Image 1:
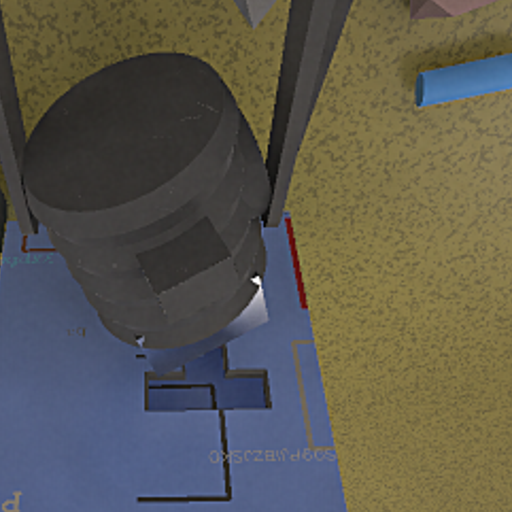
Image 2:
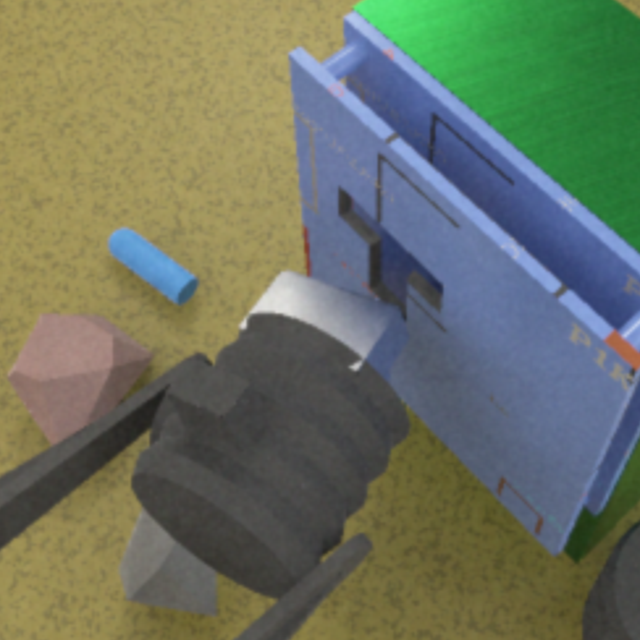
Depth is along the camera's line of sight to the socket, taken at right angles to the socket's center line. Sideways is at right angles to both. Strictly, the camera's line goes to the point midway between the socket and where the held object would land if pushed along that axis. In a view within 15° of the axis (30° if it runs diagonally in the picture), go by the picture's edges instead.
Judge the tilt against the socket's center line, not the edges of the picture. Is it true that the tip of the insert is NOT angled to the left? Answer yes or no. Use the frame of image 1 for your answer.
yes

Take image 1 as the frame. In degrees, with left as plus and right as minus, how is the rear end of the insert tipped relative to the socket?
+17°

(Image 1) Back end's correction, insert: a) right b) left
a

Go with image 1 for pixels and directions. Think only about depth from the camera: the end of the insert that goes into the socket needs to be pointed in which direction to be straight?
Toward the camera

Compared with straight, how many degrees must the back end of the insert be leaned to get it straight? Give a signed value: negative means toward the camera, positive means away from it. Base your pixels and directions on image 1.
+6°

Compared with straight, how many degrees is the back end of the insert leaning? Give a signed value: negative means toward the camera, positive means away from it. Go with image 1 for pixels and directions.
-6°

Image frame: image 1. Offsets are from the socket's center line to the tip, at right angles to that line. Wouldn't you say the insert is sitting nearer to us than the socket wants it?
No

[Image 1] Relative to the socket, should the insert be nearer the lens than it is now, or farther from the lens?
Nearer

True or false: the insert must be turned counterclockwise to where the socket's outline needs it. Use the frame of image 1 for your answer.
False

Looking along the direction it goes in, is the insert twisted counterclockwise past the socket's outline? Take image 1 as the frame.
Yes.

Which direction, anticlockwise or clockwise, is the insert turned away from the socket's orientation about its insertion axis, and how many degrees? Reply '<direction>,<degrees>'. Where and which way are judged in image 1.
anticlockwise,19

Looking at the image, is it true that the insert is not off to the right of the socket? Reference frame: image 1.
Yes

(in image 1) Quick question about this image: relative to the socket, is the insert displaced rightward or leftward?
It's displaced leftward.

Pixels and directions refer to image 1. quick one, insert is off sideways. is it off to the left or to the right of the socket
to the left
